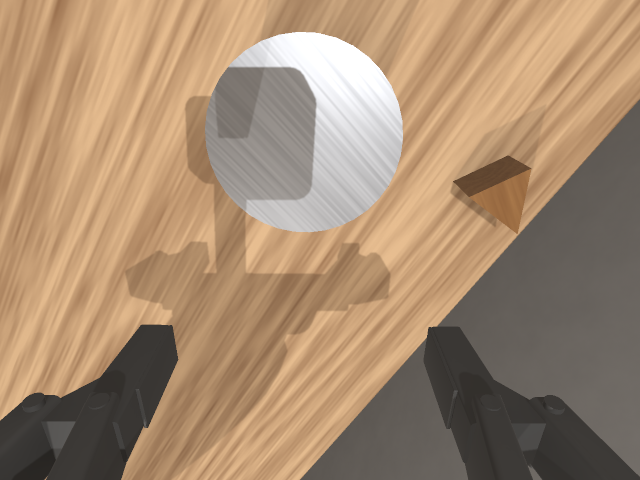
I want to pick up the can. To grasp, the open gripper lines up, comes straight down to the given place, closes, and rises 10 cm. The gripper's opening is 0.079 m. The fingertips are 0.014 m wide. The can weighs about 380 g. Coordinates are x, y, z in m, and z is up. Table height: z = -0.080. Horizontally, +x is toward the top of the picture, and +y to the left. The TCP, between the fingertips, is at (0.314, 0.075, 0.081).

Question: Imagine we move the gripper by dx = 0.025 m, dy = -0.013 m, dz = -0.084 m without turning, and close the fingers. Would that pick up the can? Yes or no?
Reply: No
